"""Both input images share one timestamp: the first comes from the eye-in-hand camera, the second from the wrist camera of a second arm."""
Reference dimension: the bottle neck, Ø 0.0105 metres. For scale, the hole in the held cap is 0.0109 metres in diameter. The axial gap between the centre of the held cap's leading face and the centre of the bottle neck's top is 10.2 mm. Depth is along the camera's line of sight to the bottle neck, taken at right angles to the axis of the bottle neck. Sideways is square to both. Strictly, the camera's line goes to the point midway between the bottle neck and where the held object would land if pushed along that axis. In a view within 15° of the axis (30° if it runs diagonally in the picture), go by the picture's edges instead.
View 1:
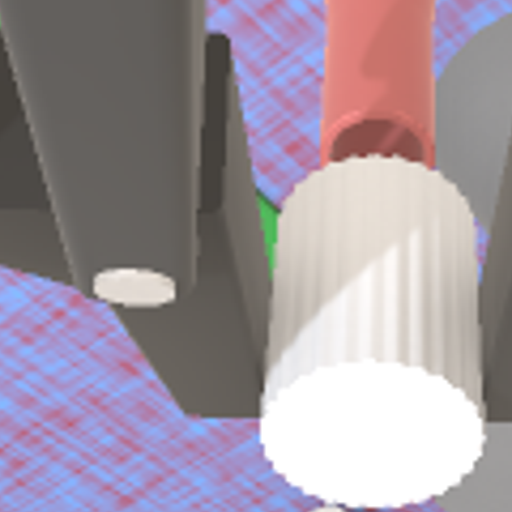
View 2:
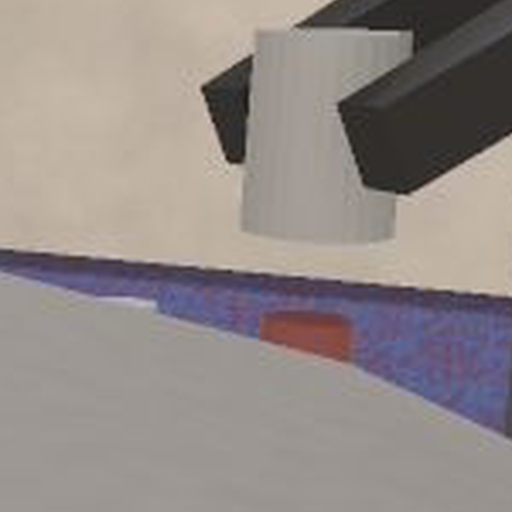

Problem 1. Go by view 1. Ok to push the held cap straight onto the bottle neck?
Yes. It's lined up and straight, so slide it straight on.
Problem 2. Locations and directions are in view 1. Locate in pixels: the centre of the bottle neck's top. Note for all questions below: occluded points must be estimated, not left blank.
[377, 157]
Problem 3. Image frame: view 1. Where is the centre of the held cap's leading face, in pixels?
[376, 233]
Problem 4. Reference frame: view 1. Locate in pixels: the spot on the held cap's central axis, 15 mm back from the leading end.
[373, 360]
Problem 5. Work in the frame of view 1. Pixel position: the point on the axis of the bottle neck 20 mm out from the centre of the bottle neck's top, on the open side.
[374, 313]
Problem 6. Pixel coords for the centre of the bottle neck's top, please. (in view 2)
[307, 317]
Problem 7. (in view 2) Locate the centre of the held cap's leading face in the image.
[315, 232]
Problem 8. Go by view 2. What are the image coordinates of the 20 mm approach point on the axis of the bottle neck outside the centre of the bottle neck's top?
[322, 148]
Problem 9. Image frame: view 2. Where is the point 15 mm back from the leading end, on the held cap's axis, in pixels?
[326, 103]
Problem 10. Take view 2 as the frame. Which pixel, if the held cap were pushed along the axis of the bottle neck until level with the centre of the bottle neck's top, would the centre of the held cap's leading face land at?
[307, 317]
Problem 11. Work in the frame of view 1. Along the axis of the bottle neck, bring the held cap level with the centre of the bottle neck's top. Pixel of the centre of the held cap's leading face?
[377, 157]
